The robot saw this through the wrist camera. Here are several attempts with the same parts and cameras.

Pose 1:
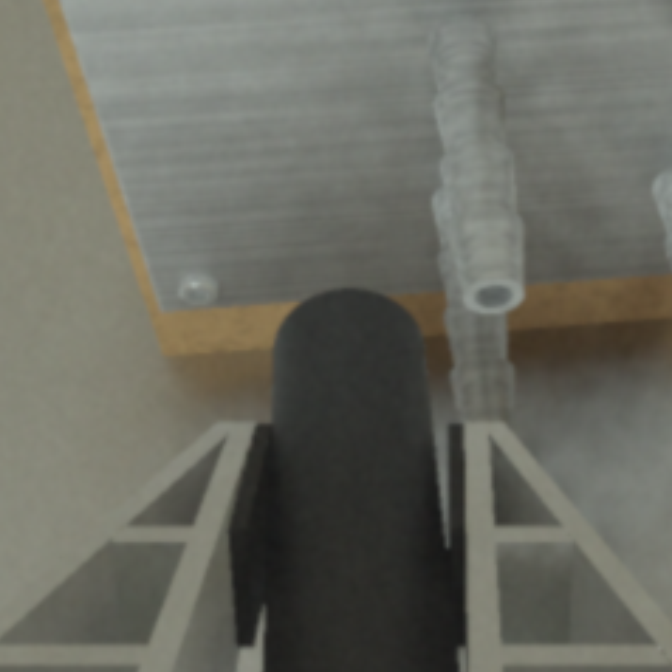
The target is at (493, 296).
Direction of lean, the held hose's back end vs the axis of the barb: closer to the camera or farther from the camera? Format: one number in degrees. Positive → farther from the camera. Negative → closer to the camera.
-21.6
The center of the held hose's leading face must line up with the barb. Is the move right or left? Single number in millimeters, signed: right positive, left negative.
12.5
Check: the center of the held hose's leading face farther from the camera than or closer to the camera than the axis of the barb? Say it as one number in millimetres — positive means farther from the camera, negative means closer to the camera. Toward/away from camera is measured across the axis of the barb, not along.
-1.7
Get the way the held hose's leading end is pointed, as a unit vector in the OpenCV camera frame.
[-0.08, -0.58, 0.81]

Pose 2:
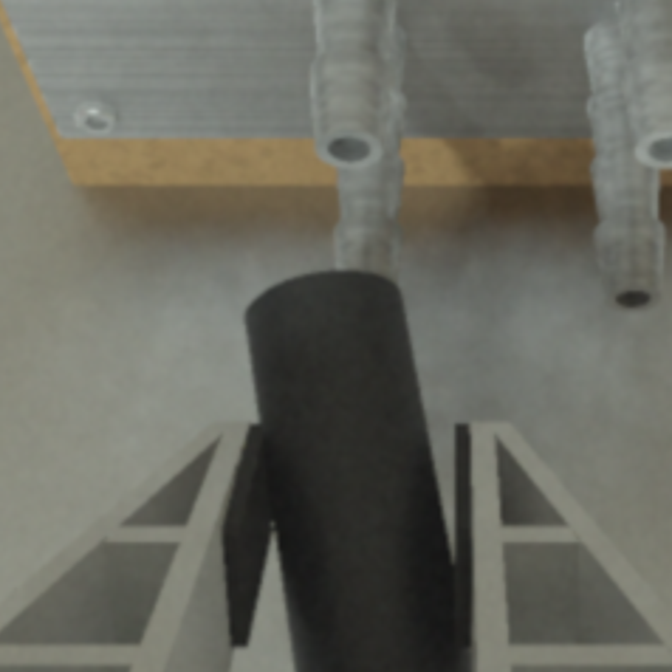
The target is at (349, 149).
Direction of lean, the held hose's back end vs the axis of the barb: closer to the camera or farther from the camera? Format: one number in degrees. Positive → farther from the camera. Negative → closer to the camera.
1.6
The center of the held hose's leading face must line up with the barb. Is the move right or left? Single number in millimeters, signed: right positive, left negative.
1.5
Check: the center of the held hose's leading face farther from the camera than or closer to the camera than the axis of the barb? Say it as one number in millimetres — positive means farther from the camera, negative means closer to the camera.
6.2
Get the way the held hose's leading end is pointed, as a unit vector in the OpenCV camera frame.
[-0.19, -0.90, 0.39]

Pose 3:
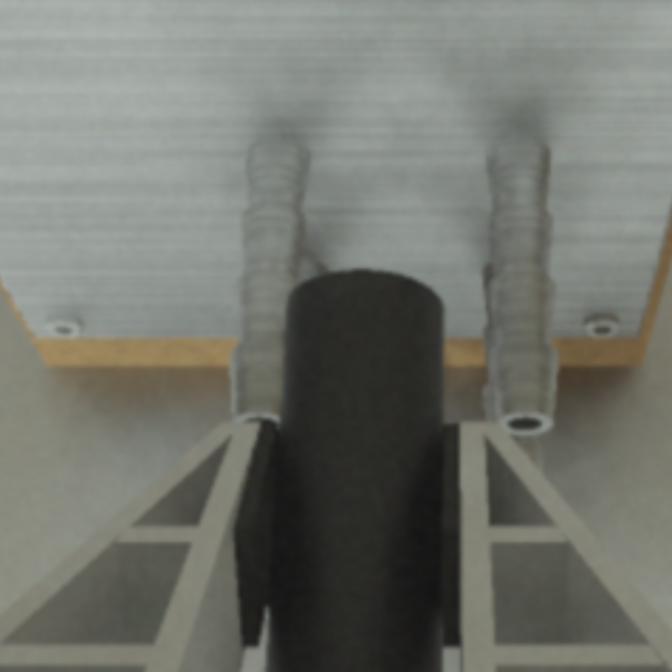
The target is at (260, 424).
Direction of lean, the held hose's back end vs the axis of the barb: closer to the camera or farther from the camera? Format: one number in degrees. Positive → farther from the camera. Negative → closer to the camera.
0.0
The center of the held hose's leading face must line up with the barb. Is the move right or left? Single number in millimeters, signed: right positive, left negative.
-8.4
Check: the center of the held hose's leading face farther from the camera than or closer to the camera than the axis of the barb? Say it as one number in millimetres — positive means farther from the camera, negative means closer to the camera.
-25.6
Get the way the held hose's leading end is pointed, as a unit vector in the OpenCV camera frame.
[0.00, -0.90, 0.44]

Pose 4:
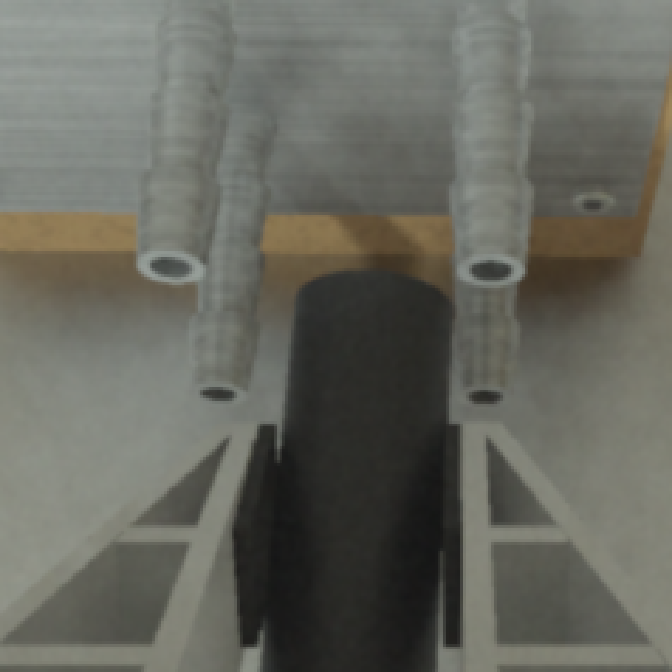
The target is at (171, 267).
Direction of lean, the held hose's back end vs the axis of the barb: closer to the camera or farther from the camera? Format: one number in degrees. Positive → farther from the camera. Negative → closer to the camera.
1.7
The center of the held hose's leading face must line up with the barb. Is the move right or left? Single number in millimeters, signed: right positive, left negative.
-15.8
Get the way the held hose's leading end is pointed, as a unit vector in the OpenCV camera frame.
[0.04, -0.91, 0.41]

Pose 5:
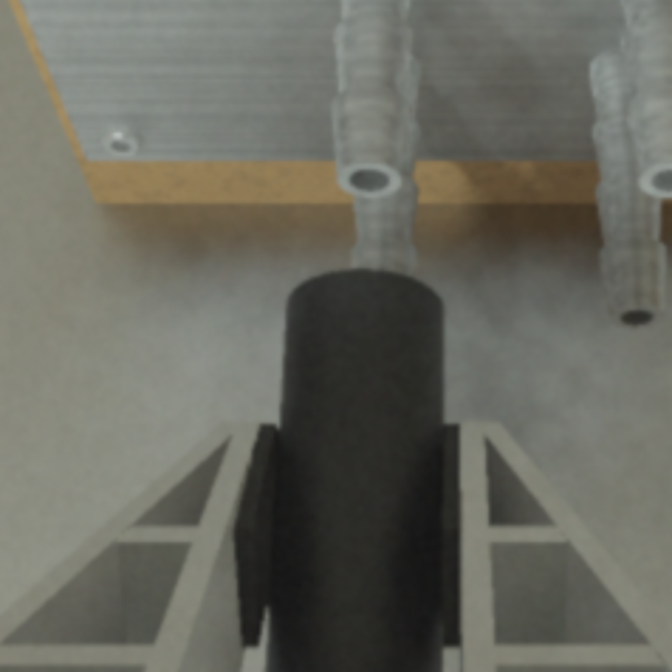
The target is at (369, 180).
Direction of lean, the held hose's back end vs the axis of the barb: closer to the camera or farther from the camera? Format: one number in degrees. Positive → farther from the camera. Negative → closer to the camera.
0.0
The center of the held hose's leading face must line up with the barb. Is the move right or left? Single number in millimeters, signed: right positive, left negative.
0.0
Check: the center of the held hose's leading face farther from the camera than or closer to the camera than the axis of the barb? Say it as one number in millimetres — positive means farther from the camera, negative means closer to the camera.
0.0
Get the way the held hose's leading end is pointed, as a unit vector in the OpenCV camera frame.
[0.00, -0.90, 0.44]

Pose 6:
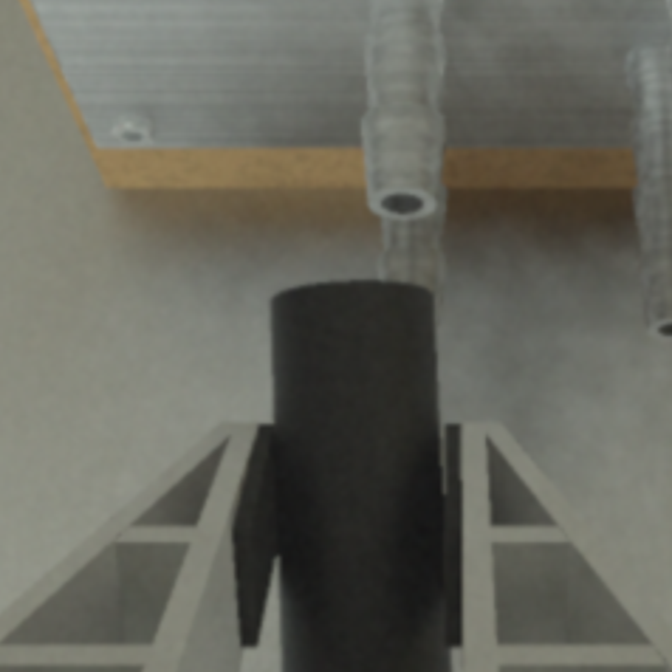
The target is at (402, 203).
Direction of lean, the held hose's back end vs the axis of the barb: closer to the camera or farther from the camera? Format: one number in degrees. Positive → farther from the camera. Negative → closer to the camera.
13.6
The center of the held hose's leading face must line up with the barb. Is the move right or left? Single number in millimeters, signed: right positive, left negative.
3.7
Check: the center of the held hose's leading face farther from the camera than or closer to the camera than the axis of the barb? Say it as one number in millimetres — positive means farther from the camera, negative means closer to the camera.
0.3
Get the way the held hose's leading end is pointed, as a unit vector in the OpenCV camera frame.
[-0.05, -0.99, 0.15]

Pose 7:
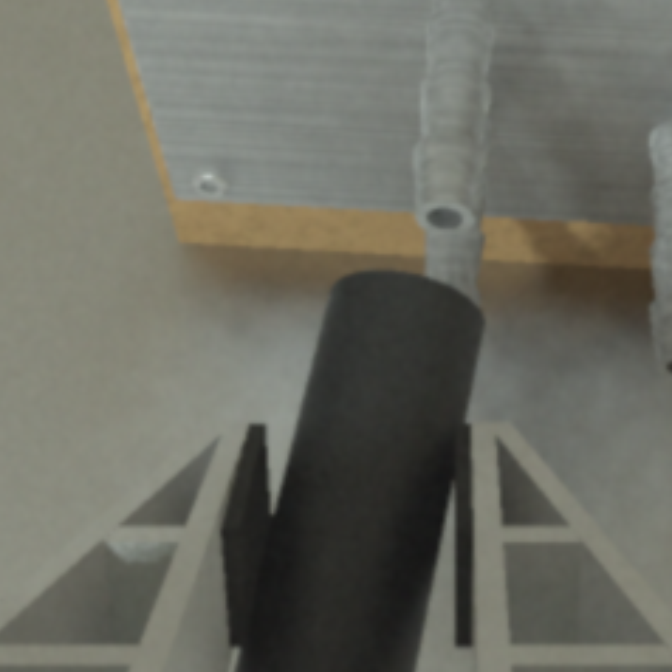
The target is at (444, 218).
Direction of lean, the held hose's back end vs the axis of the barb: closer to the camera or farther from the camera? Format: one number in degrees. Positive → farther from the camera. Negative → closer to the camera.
5.3
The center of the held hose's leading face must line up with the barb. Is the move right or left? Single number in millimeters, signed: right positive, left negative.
2.4
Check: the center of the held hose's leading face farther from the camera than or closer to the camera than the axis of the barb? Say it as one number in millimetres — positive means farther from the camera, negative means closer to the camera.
-10.1
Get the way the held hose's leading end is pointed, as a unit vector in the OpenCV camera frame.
[0.19, -0.89, 0.41]

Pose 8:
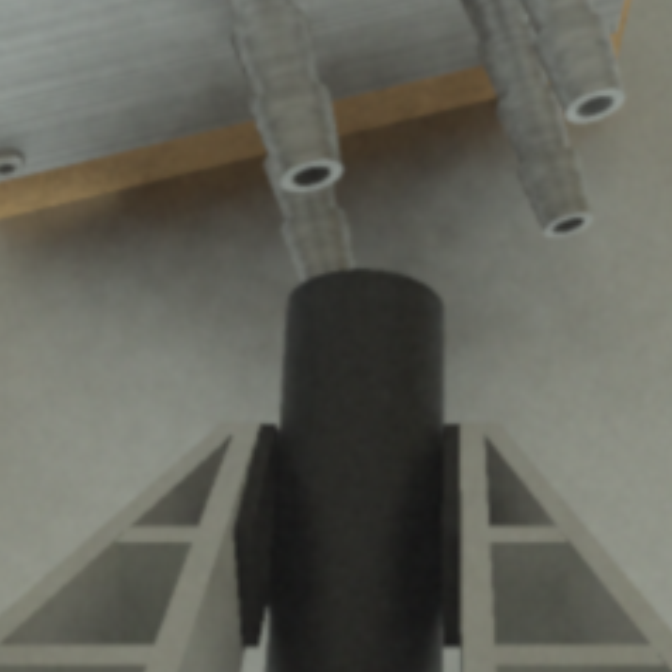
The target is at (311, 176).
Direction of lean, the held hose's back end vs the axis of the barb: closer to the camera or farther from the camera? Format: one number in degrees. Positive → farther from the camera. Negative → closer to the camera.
-7.7
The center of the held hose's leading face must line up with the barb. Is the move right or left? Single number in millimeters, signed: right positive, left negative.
-1.4
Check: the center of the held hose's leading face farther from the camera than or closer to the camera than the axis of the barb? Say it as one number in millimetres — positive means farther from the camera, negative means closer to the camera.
-2.7
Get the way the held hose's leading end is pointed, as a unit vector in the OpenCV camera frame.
[0.00, -0.90, 0.44]
